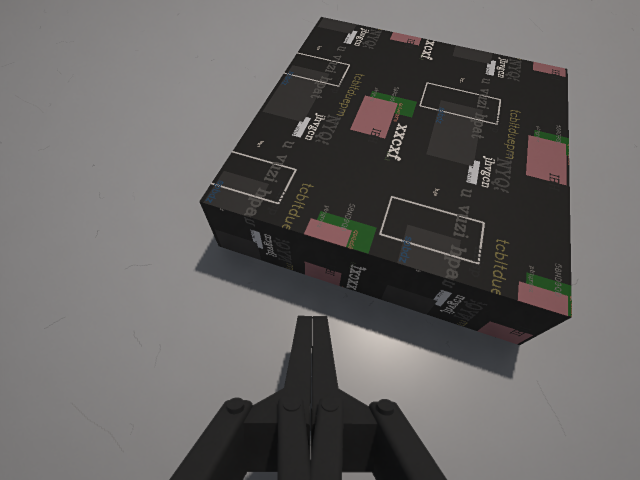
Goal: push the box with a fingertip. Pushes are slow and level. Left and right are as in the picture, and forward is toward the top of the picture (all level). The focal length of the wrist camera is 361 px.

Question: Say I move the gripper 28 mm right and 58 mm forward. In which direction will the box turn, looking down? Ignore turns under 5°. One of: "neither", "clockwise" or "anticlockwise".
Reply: neither

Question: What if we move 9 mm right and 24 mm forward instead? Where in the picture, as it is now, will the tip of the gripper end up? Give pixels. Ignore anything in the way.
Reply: [332, 282]

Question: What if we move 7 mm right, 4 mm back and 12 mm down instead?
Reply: [327, 349]

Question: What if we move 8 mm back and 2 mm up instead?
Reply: [312, 352]
